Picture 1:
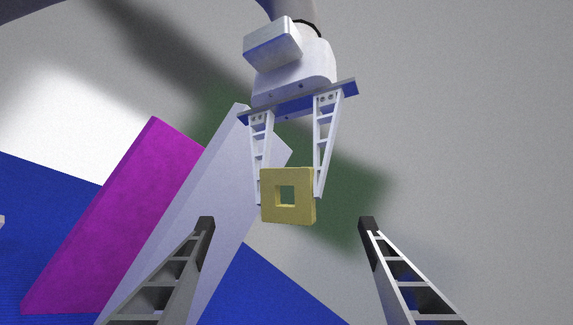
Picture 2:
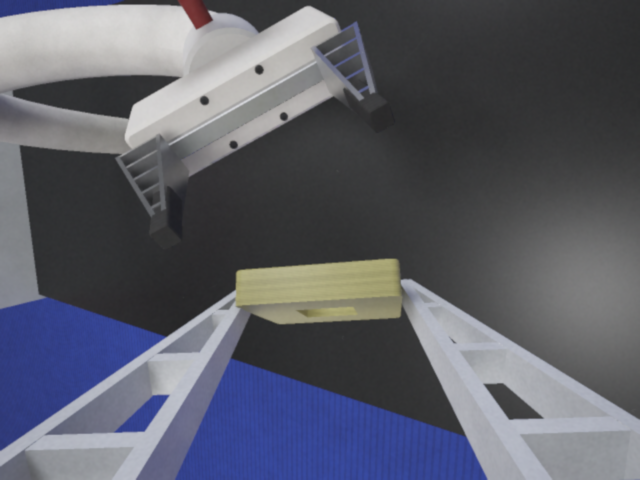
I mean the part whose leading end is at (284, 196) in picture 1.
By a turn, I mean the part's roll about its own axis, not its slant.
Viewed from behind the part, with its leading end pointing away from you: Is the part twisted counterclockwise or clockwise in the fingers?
Counterclockwise
